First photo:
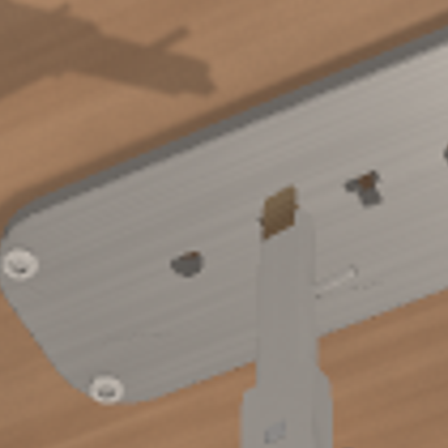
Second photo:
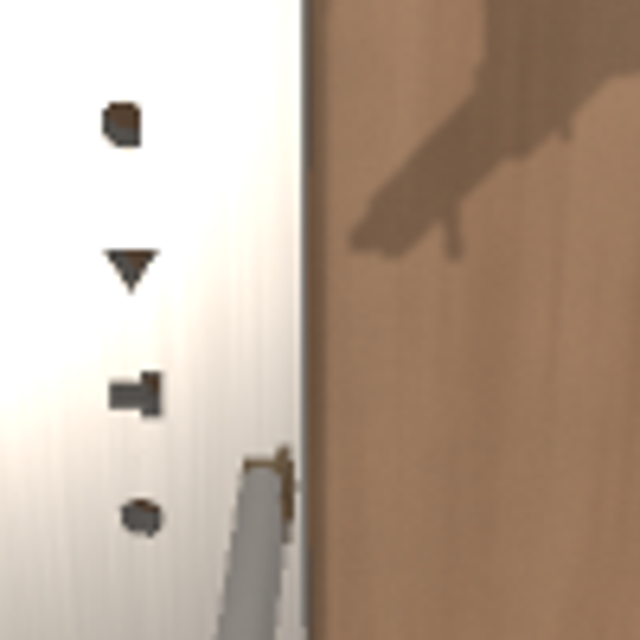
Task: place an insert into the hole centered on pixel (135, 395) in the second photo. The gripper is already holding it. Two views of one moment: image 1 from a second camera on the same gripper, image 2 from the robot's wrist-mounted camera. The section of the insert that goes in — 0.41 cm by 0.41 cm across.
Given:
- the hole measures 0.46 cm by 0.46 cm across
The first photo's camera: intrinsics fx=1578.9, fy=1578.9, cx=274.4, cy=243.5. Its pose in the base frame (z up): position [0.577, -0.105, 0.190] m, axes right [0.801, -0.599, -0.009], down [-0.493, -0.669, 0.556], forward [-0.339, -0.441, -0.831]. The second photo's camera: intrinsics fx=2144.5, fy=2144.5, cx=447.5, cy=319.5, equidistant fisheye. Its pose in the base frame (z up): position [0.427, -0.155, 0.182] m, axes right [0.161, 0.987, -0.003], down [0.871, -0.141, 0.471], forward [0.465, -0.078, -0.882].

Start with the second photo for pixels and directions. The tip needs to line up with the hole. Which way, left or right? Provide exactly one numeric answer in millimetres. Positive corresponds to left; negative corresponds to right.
12.6

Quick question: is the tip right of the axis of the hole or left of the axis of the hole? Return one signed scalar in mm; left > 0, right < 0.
-12.6

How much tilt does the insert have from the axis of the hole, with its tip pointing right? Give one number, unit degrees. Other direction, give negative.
0

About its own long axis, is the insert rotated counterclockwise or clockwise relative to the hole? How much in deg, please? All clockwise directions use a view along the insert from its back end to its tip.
Can't tell exactly from this view: probably between 11° clockwise and 24° counterclockwise. I'd look again from closer, or from another side.

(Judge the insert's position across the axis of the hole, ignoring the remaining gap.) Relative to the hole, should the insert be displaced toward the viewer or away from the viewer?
Away from the viewer

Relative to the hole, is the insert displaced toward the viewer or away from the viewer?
Toward the viewer
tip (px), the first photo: (287, 203)
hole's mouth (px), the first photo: (366, 191)
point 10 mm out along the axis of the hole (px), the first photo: (369, 232)
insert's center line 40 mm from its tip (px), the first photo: (286, 421)
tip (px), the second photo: (269, 466)
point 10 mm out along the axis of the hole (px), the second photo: (121, 452)
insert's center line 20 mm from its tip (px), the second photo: (250, 608)
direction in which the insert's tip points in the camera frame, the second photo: [0.00, -0.47, 0.88]
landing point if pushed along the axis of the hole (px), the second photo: (285, 352)
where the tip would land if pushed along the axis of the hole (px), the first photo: (287, 123)
